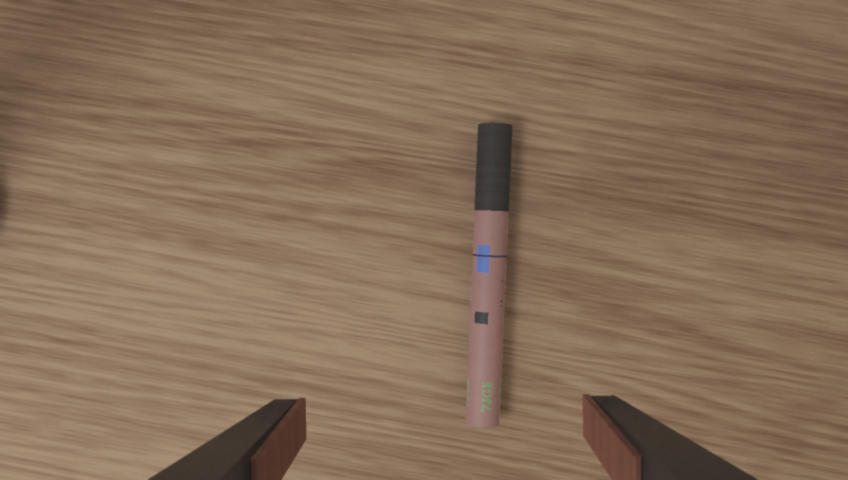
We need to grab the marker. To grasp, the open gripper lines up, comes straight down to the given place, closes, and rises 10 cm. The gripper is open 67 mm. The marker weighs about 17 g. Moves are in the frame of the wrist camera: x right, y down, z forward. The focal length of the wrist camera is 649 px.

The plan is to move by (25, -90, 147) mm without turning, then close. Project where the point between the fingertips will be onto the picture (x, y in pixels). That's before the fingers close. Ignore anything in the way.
(487, 140)

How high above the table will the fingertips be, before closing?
7 mm

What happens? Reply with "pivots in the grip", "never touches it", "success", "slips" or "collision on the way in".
success
